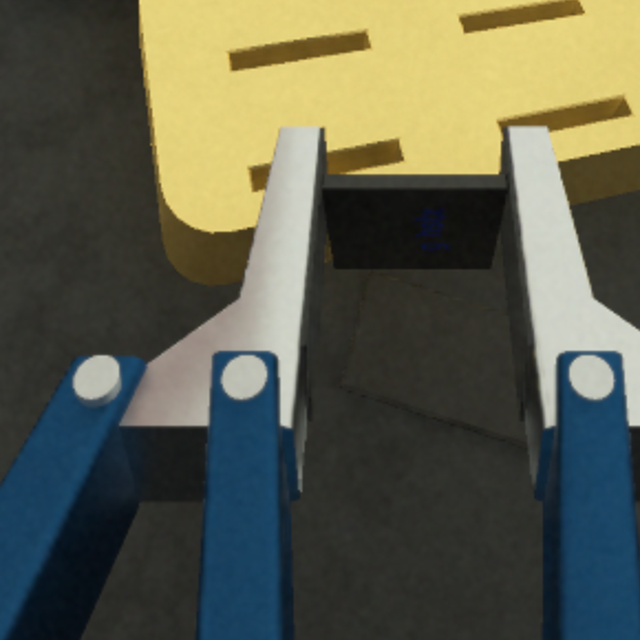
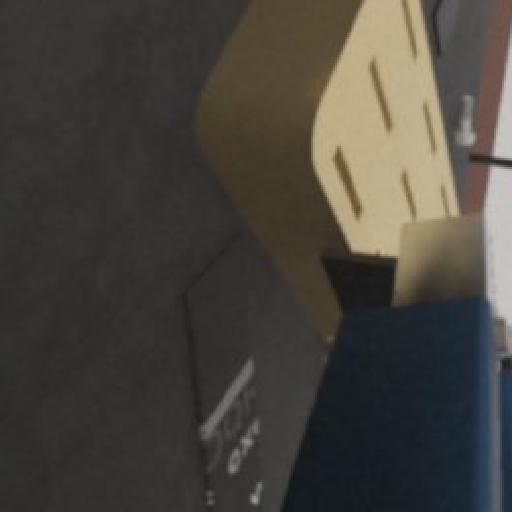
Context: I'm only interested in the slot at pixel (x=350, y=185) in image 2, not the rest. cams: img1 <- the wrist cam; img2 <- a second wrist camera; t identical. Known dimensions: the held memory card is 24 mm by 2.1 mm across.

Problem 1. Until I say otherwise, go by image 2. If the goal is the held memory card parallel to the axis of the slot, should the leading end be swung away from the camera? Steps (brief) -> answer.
If it were straight, the held memory card would be seen about 72° from end-on
It's seen about 62° from end-on
Its rear end leans 72 - 62 = 10° towards the camera, so its leading end points away from the camera
Answer: no
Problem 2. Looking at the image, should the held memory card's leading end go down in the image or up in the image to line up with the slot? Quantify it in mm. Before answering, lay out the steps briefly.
Leading end at [337, 295], slot at [350, 185]
Gap along the axis ≈ 2.1 mm
Pushed straight in, it lands at [327, 293]
Its miss has a component of 110.4 px down in the image
Scale that way ≈ 5.32 px/mm
Offset = 110.4 / 5.32 = 20.8 mm
Answer: up, 20.8 mm
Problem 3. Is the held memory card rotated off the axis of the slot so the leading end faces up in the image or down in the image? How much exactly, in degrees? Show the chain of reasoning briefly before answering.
Leading end at [337, 295]
10 mm back along its center line: [384, 302]
If it were straight, that would be at [387, 305]
The difference has a component of 3.2 px up in the image
At about 5.67 px/mm, that's 3.2 / 5.67 = 0.6 mm
Its rear end leans asin(0.6 / 10) = 3° that way, so its leading end points down in the image
Answer: down, 3°
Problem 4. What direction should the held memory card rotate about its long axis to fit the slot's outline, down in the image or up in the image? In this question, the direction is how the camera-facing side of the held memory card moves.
down
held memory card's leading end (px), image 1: [412, 262]
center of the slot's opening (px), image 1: [328, 164]
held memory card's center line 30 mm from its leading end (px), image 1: [414, 187]
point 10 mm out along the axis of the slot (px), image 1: [335, 135]
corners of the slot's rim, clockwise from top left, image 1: [250, 168], [399, 139], [404, 159], [253, 190]
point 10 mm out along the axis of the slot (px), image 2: [397, 193]
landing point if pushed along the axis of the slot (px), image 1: [410, 267]
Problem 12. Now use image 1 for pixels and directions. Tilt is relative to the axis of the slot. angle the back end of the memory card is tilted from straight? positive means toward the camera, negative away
+6°
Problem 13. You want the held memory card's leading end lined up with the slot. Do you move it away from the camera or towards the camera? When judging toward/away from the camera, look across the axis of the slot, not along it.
away
